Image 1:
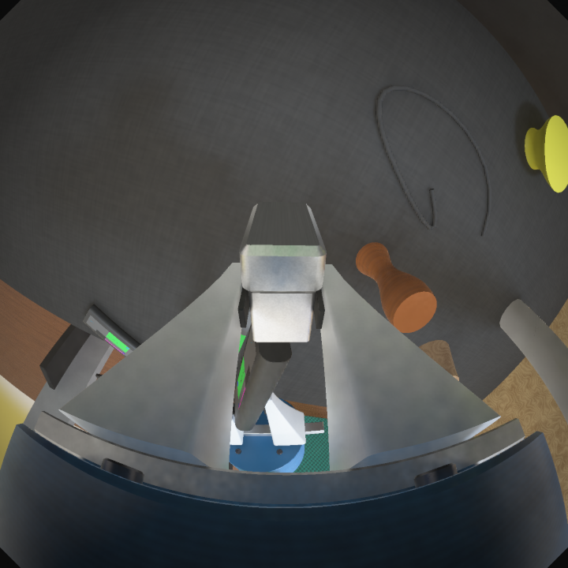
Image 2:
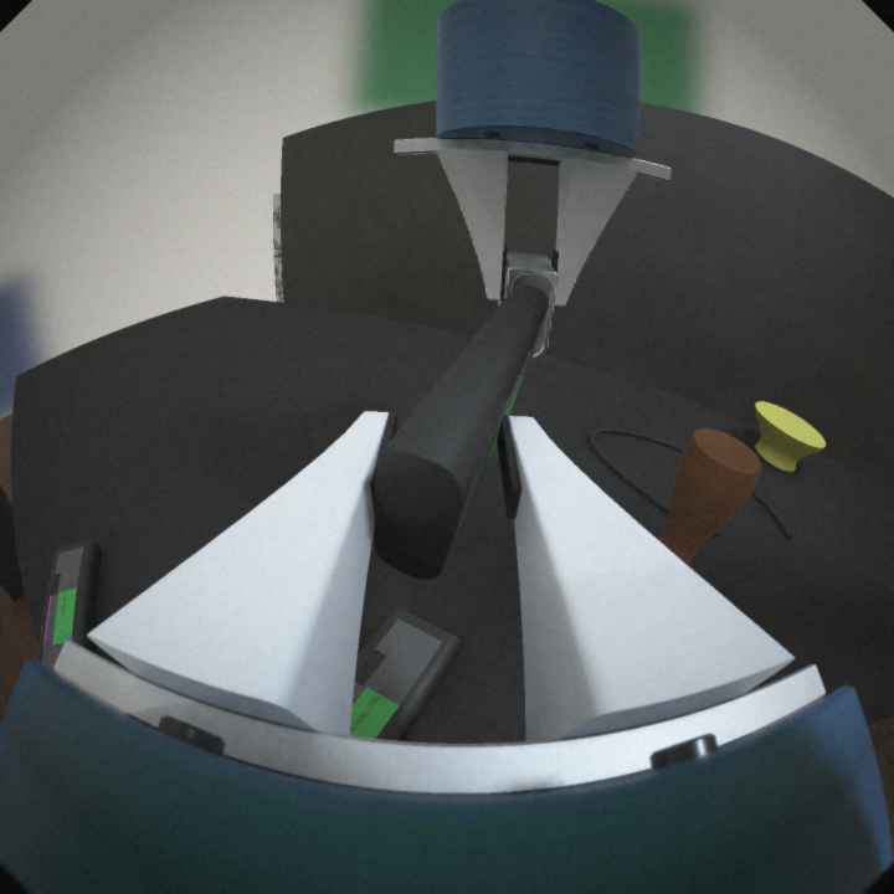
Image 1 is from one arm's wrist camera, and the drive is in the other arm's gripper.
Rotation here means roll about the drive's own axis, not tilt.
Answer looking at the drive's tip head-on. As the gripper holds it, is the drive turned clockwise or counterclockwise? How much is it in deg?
8 deg counterclockwise
